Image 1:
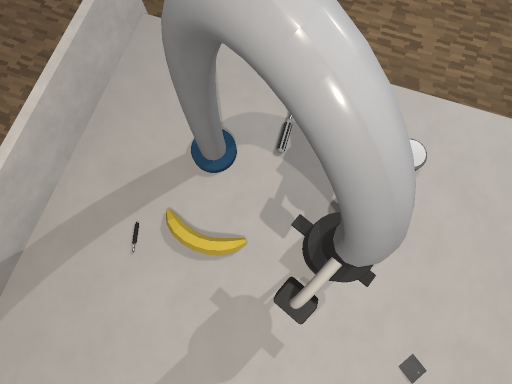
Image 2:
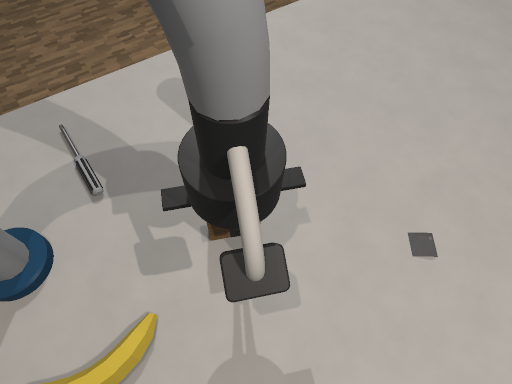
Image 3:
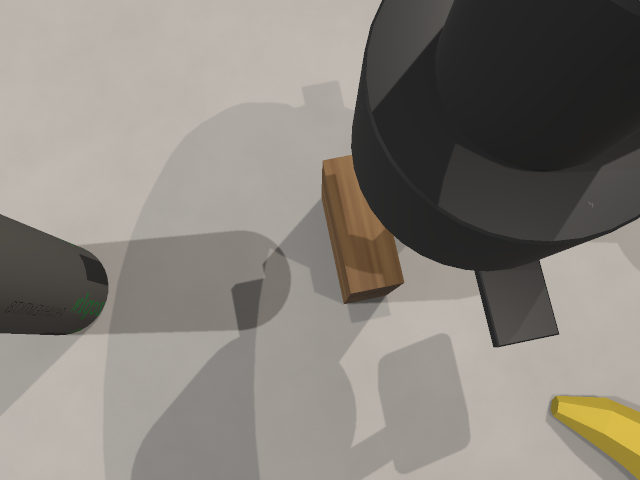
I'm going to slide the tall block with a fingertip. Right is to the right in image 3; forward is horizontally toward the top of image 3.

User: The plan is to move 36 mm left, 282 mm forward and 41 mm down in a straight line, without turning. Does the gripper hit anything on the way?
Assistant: No
